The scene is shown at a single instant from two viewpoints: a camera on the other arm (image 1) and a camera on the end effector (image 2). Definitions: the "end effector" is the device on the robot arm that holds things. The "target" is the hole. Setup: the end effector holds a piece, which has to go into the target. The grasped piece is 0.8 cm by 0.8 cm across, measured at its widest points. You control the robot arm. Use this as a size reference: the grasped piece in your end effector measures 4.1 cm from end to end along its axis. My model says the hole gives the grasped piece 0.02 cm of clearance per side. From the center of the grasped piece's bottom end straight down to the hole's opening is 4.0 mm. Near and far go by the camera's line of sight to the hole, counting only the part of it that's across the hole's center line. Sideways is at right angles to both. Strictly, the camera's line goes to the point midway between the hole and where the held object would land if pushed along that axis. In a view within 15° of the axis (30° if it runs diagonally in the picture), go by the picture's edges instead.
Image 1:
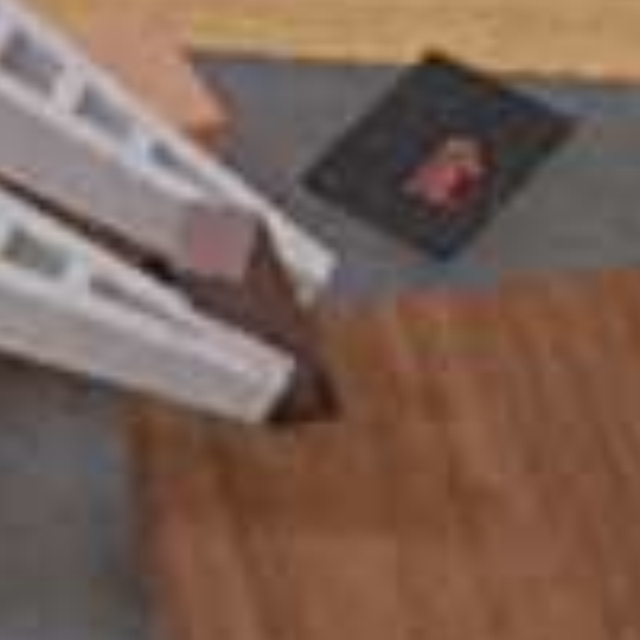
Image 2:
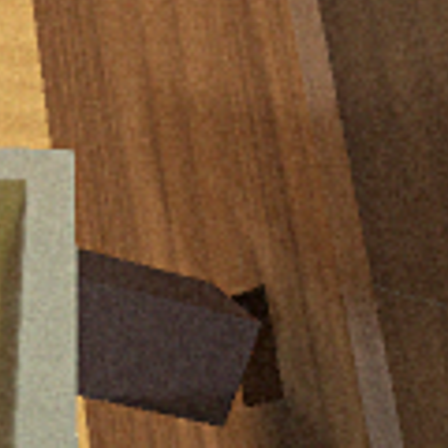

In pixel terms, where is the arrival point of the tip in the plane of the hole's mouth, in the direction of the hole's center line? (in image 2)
(267, 345)
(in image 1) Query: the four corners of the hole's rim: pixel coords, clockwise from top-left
(259, 373), (328, 363), (343, 418), (272, 428)
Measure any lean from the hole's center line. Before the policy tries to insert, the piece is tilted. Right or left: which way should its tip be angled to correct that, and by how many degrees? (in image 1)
Left, 10.2 degrees
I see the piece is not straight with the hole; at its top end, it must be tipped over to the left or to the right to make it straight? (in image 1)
It must be tipped to the right.
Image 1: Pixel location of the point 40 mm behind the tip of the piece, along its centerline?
(216, 241)
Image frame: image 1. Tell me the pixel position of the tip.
(280, 375)
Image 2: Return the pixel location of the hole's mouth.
(254, 346)
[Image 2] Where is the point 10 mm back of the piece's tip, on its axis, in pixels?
(111, 327)
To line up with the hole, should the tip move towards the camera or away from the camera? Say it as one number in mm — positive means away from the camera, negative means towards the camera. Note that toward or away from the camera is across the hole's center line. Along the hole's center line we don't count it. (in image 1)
0.4
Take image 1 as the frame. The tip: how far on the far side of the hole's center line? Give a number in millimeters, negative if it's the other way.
-0.4
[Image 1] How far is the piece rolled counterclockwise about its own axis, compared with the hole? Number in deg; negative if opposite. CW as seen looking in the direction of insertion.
-28.2
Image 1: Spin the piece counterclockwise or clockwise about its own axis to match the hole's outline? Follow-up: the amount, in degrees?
Counterclockwise, 28.2°
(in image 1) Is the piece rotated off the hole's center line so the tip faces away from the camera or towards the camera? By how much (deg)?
Away, 20.2°
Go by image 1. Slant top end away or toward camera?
away
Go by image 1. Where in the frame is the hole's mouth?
(301, 395)
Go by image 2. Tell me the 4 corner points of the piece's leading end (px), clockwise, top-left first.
(213, 282), (262, 323), (225, 428), (177, 382)
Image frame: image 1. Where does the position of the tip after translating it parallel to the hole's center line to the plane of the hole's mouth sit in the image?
(279, 398)
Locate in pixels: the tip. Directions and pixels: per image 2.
(219, 353)
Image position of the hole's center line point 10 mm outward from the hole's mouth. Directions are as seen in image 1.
(303, 339)
